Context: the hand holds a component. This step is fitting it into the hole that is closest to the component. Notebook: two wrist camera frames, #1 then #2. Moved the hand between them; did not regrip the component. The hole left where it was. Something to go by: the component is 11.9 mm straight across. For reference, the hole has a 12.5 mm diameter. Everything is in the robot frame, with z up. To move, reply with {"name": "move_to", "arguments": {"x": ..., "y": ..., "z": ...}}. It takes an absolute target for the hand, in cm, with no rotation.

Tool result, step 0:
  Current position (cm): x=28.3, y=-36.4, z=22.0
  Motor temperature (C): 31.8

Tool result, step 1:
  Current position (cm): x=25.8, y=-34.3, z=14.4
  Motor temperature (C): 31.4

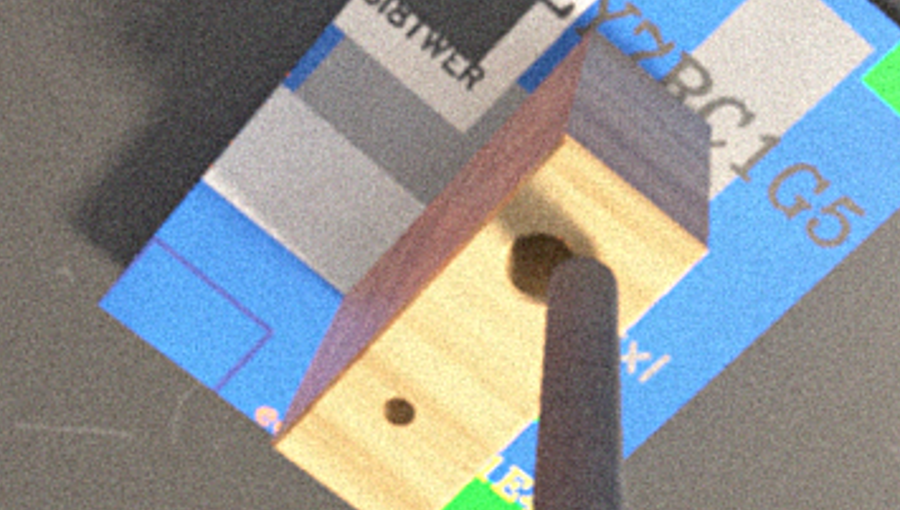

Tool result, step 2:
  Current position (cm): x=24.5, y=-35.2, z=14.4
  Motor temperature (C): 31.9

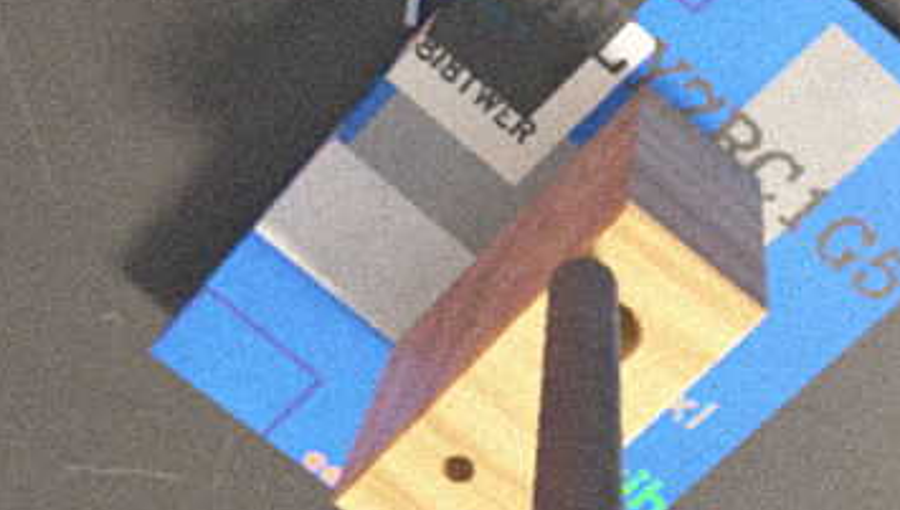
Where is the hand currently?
x=24.5, y=-35.2, z=14.4
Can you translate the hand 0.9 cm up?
{"name": "move_to", "arguments": {"x": 24.5, "y": -35.2, "z": 15.3}}
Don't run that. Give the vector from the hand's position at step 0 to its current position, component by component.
x=-3.8, y=1.2, z=-7.6
